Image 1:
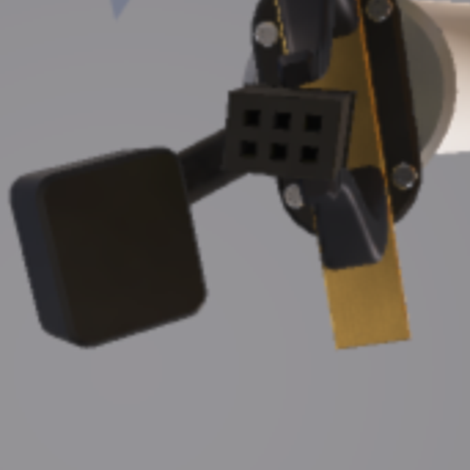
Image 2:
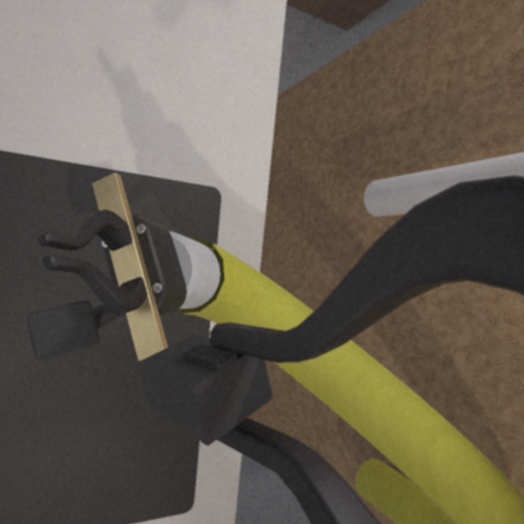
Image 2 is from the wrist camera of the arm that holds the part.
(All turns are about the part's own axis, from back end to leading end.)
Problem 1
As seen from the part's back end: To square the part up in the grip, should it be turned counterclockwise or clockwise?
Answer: clockwise

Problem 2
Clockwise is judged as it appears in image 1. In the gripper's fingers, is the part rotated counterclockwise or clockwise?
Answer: clockwise

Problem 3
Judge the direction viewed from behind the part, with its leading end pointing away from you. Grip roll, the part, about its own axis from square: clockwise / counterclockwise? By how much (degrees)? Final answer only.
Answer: 16° counterclockwise
